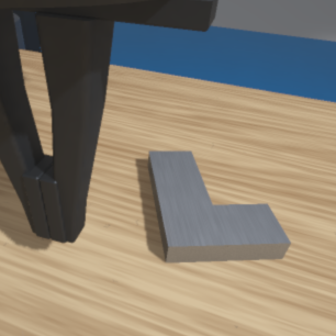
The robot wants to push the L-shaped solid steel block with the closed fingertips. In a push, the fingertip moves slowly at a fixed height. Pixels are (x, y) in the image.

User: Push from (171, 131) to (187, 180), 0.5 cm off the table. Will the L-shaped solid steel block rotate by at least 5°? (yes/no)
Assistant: no
